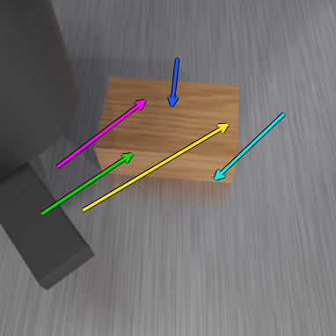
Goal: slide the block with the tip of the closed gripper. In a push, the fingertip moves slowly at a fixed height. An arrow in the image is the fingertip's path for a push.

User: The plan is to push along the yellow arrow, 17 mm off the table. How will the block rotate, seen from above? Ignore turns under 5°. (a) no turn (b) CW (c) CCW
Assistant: c
